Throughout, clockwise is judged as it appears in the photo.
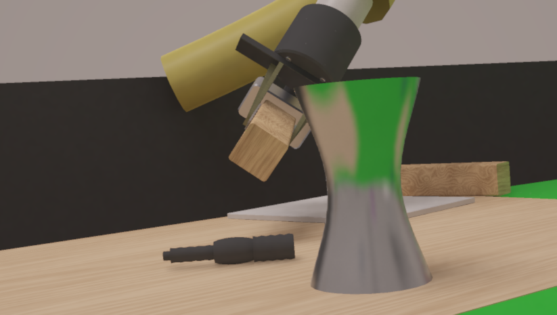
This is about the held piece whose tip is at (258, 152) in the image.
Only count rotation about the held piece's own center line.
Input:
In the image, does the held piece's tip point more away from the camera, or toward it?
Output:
toward
